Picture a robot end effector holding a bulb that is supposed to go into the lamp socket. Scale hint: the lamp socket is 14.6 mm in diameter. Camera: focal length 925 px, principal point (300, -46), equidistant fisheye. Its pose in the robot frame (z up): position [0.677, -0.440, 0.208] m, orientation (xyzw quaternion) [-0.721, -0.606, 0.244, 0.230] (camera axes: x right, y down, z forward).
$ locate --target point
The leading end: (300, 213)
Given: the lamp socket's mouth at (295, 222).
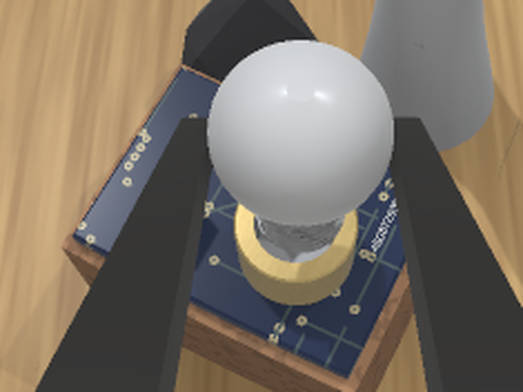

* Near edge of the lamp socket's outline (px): (296, 262)
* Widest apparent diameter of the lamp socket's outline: 84 px
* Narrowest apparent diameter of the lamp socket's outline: 78 px
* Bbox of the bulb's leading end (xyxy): [258, 174, 343, 253]
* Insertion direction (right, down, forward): [0.00, 0.60, 0.80]
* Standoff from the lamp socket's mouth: 14.4 mm
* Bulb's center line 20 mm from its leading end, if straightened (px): (300, 162)
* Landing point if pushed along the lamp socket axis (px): (300, 243)
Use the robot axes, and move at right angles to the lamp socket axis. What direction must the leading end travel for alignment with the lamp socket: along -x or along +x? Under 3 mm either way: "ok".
-x
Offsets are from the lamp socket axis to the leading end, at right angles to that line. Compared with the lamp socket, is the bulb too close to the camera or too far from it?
Too close
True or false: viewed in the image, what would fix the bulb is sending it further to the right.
False
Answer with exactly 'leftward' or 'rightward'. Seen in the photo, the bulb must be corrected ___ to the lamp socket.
leftward
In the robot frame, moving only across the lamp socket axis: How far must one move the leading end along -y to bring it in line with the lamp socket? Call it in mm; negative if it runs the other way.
0.3
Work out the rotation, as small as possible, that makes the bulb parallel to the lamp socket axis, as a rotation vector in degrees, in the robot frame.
[0, 0, 0]
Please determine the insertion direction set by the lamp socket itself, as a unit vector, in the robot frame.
[-0.05, -0.07, -1.00]
